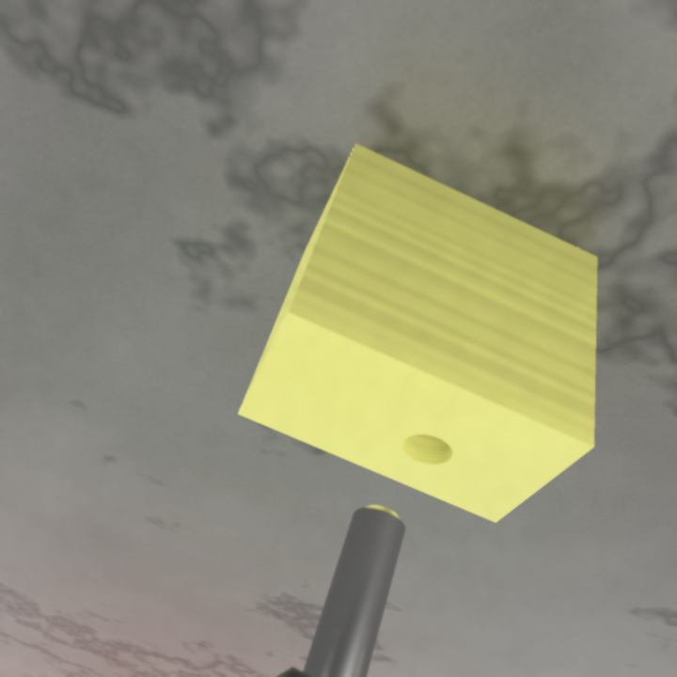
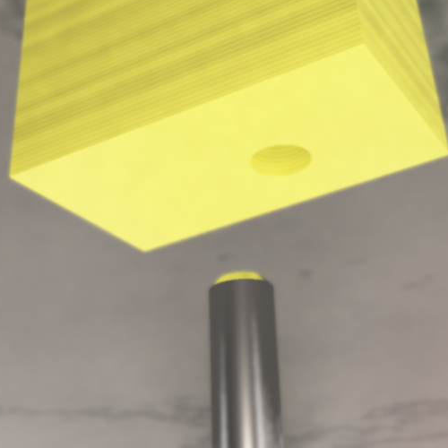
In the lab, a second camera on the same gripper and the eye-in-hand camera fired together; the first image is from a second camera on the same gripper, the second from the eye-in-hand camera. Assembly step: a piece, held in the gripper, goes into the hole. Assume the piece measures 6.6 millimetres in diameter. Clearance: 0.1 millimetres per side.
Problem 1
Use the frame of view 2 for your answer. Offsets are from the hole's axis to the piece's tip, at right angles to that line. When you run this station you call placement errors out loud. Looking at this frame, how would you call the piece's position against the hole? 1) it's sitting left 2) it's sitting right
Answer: 1

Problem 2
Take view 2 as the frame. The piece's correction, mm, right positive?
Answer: 5 mm

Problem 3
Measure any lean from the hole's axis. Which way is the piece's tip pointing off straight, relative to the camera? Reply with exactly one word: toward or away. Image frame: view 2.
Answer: toward

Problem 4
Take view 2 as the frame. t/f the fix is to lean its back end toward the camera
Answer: true

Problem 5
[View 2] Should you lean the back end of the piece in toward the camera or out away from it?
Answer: toward
